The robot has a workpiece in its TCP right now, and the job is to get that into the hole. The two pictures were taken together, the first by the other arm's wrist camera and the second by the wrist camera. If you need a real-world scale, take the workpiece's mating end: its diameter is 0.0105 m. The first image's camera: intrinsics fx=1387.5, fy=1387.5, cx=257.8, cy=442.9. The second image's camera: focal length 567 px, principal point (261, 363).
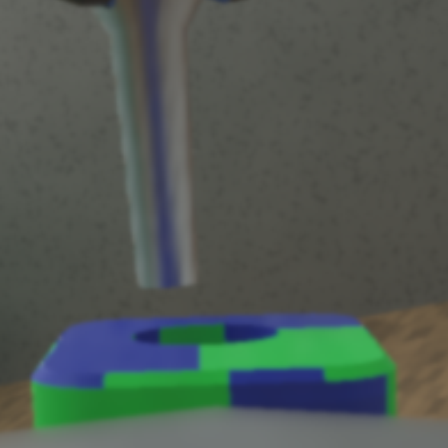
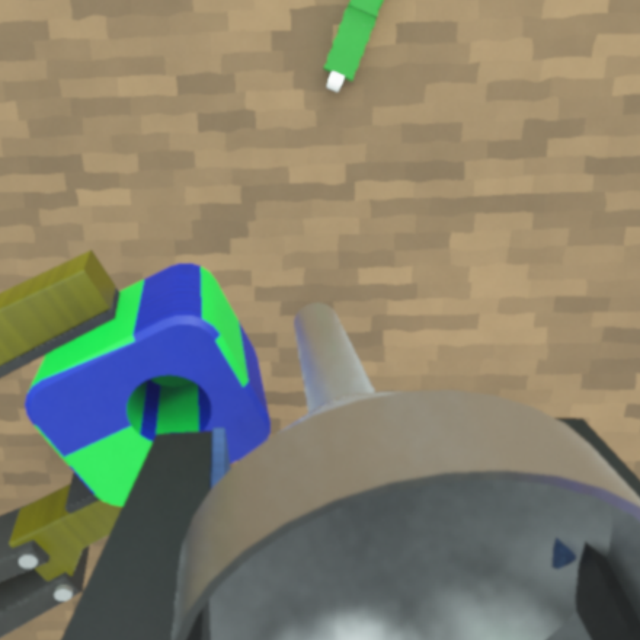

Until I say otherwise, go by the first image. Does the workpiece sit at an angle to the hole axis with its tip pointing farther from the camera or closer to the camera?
Farther
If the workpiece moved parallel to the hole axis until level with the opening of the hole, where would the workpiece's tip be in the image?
(168, 300)
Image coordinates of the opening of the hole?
(206, 334)
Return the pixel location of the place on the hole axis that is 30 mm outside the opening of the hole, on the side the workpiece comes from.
(196, 66)
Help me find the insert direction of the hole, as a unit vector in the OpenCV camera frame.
[0.03, 0.98, 0.22]
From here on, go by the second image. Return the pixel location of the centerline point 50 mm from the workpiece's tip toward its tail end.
(376, 508)
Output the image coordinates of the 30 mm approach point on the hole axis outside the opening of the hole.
(162, 516)
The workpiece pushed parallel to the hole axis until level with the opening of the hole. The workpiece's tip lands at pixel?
(313, 318)
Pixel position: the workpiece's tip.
(315, 323)
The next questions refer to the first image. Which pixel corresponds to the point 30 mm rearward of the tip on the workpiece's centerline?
(150, 61)
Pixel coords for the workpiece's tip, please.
(167, 283)
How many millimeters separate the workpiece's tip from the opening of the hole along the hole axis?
2.4 mm
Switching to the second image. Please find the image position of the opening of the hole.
(169, 411)
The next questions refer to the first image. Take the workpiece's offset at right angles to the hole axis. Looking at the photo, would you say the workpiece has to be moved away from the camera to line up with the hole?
No
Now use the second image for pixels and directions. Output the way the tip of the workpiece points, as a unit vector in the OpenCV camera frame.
[-0.05, -0.48, 0.88]
